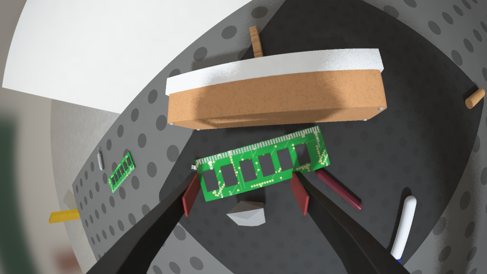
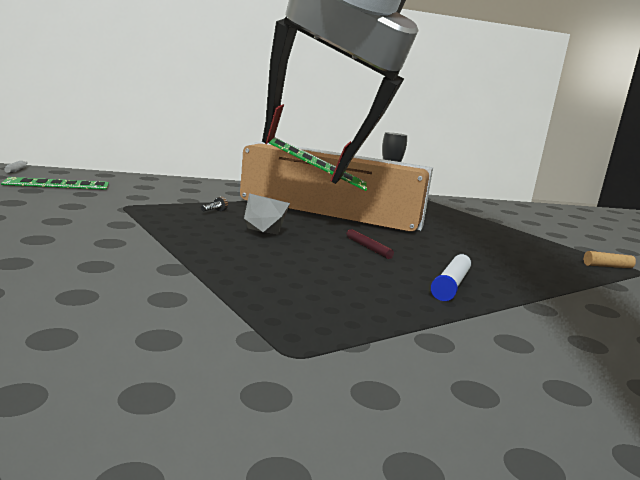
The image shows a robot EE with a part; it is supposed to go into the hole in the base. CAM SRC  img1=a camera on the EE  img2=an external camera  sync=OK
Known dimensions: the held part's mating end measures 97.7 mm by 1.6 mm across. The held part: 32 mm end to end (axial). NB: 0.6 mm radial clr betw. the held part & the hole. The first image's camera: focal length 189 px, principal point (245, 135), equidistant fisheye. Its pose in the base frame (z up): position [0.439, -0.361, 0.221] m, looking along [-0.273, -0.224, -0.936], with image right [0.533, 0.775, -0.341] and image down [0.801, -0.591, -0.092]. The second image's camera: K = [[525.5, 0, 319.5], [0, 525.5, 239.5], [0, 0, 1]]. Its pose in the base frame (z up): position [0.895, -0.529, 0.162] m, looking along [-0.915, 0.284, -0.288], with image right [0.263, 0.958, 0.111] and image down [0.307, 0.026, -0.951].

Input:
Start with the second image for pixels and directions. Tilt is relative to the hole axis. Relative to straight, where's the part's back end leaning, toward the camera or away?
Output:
It's leaning toward the camera.
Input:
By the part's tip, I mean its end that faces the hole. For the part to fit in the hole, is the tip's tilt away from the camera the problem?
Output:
Yes
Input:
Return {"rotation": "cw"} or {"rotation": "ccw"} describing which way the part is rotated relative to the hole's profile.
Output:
{"rotation": "cw"}
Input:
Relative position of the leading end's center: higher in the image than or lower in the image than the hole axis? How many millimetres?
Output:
5.9 mm higher
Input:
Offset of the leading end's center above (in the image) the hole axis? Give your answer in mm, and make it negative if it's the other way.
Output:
5.9
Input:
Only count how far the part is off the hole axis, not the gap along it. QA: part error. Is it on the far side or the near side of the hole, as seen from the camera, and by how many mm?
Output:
Near side, 5.7 mm
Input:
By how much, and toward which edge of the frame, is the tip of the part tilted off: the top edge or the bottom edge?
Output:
9.5° toward the top edge
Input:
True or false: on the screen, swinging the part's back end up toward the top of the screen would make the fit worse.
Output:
False
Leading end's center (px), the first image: (258, 142)
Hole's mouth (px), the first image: (257, 115)
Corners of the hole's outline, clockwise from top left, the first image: (204, 120), (319, 111), (319, 111), (205, 120)
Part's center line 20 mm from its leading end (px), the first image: (266, 169)
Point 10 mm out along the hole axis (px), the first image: (257, 128)
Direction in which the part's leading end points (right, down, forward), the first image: [-0.27, -0.95, 0.13]
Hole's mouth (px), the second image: (324, 165)
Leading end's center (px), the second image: (320, 160)
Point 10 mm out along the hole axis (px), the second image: (321, 166)
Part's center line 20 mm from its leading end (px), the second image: (319, 164)
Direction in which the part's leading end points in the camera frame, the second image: [0.07, -0.34, 0.94]
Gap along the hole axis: 21.6 mm
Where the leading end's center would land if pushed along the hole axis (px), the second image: (327, 157)
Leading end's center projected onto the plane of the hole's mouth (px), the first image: (257, 113)
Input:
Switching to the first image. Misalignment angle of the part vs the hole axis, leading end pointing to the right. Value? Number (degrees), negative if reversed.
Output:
-15.2
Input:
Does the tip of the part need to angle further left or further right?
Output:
Further right
